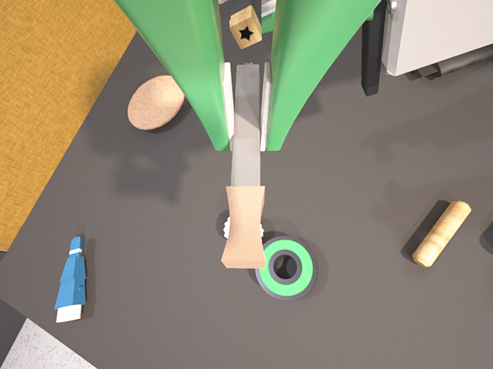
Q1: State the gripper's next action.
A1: Turn the held component 24° counterclockwise, as seen from its back end. Move the held component 0.0013 m left and 0.0021 m toward the camera. Then guide it straight in.
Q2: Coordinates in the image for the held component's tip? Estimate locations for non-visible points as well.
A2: [249, 66]
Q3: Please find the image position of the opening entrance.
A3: [246, 33]
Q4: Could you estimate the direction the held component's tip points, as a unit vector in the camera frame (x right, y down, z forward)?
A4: [0.02, -0.90, 0.44]
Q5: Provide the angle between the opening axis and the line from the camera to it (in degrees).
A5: 32
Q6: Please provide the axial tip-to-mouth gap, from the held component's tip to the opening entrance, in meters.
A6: 0.0134
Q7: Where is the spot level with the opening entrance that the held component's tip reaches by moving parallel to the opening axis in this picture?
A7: [249, 40]
